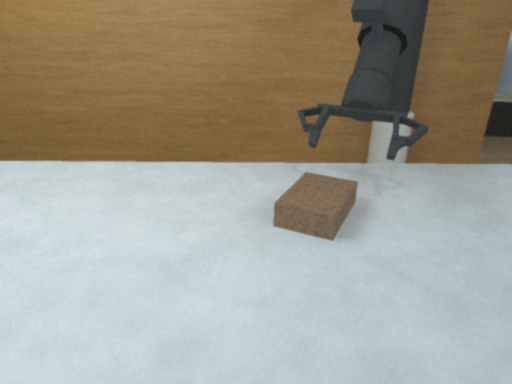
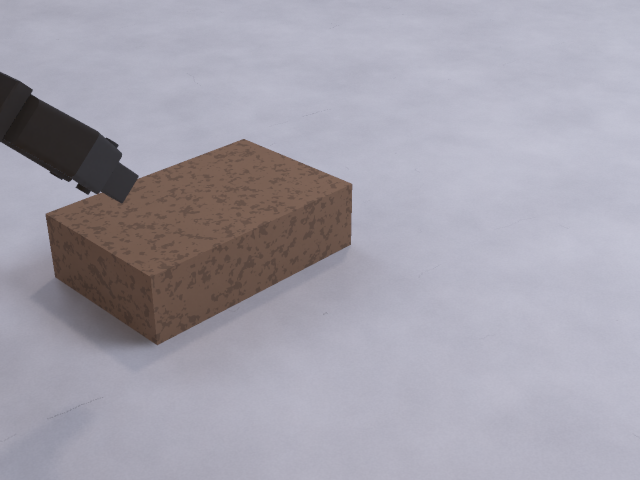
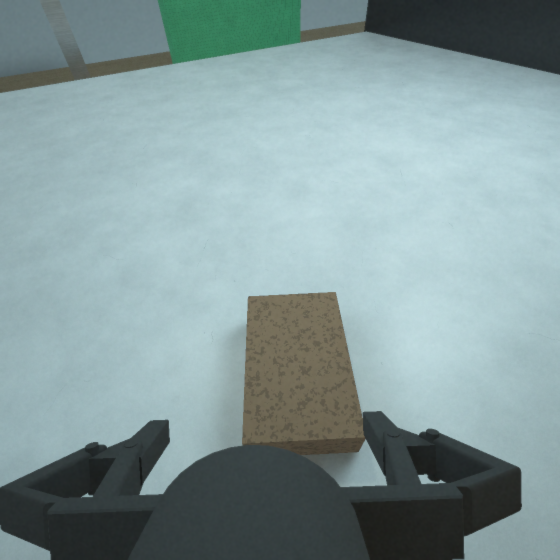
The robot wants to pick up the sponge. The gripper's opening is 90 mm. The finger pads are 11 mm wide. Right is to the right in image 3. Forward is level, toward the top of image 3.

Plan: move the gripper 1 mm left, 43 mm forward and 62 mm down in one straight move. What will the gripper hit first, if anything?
The sponge

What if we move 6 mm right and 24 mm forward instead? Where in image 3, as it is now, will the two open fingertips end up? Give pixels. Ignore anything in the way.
[192, 381] and [366, 374]

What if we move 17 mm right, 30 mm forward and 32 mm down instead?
[225, 396] and [374, 390]
